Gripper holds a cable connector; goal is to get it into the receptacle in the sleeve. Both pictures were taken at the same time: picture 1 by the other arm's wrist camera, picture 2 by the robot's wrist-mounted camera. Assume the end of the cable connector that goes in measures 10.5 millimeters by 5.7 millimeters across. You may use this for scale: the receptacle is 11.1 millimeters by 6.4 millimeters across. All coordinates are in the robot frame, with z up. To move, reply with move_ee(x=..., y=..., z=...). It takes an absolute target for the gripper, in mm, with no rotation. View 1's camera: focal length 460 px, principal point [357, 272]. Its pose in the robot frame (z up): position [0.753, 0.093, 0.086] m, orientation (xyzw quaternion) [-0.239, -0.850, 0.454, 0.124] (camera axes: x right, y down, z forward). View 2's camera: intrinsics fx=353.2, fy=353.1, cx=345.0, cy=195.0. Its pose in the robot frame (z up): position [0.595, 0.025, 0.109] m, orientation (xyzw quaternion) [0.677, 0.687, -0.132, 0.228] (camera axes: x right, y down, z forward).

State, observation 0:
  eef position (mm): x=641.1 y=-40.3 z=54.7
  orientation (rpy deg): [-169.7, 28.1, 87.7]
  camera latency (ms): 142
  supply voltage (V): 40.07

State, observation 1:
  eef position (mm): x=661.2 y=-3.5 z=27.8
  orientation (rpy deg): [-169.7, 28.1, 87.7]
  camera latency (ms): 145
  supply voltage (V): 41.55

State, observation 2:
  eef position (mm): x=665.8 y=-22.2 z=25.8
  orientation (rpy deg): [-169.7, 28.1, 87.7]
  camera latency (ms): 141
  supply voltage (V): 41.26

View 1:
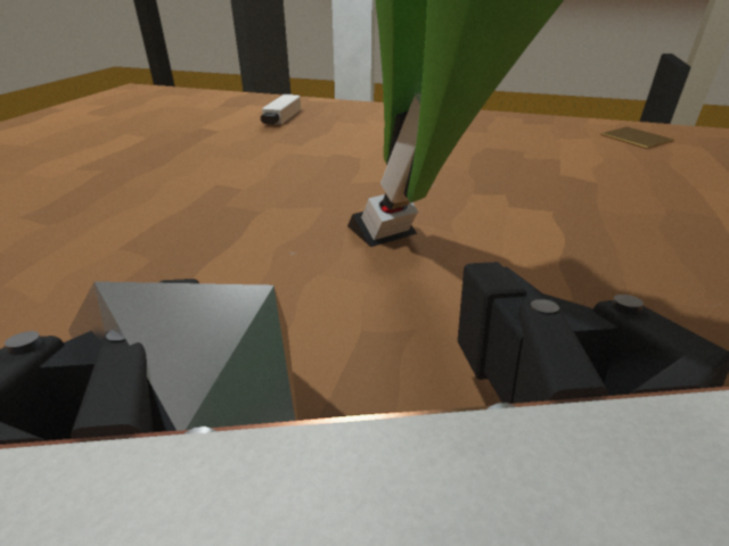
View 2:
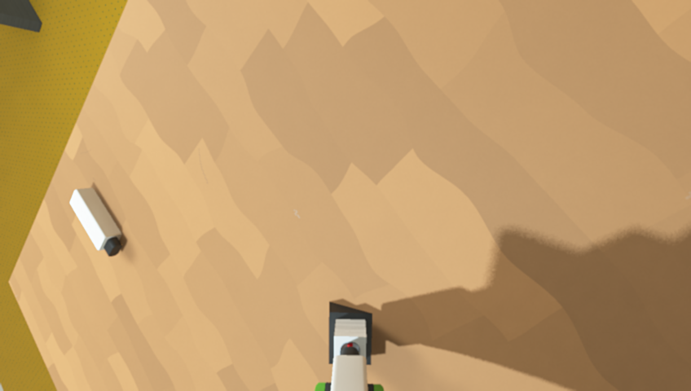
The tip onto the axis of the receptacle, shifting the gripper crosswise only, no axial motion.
move_ee(x=666.1, y=-22.2, z=25.8)
